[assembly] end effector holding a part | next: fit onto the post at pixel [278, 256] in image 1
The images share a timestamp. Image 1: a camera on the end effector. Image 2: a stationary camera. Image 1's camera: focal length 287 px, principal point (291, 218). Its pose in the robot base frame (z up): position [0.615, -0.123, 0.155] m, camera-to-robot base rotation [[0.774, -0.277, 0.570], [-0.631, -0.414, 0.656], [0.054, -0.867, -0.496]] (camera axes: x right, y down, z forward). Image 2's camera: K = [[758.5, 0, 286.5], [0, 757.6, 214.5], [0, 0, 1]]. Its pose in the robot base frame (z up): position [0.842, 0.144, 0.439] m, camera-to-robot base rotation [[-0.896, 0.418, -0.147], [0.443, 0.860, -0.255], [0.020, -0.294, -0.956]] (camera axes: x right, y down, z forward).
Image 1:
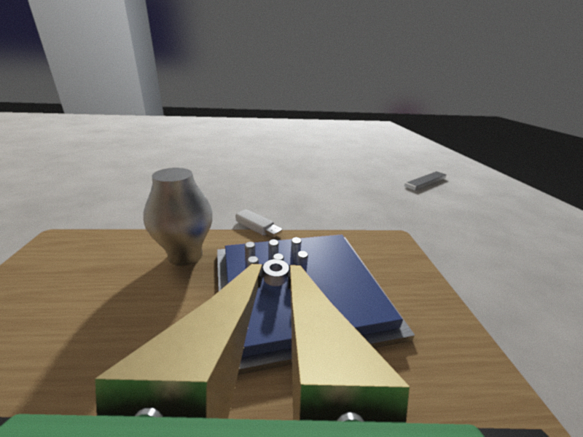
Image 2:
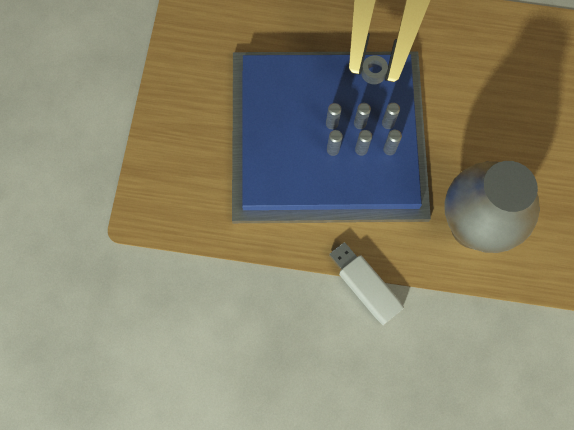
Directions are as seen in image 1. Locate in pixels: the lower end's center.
(275, 277)
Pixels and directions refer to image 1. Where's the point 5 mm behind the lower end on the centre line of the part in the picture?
(275, 271)
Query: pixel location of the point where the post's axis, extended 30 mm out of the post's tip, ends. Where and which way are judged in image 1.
(279, 217)
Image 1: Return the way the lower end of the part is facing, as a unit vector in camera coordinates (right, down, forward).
[-0.07, 0.87, 0.49]
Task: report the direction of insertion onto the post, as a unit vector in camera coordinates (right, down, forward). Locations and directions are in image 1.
[-0.05, 0.87, 0.50]
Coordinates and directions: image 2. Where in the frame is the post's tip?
(364, 108)
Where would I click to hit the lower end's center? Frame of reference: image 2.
(373, 73)
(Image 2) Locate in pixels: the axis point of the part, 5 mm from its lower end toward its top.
(374, 69)
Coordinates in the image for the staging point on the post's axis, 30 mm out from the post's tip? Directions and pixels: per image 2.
(370, 84)
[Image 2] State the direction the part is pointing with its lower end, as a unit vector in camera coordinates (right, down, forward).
[0.00, 0.29, 0.96]
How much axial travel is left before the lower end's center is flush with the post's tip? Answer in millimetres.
1.2 mm
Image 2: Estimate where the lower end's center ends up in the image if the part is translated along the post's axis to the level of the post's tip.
(373, 74)
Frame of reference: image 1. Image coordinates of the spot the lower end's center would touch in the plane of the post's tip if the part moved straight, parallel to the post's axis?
(275, 279)
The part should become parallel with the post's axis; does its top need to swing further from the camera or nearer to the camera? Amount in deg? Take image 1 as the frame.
0 degrees
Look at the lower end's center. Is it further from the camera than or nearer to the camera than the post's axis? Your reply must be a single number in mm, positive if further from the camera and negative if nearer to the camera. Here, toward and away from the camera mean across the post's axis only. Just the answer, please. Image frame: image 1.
-22.7
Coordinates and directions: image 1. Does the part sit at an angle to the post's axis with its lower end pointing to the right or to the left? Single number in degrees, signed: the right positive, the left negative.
-1
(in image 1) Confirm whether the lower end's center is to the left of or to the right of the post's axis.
left
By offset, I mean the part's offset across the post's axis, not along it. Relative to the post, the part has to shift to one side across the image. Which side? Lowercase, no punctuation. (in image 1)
right
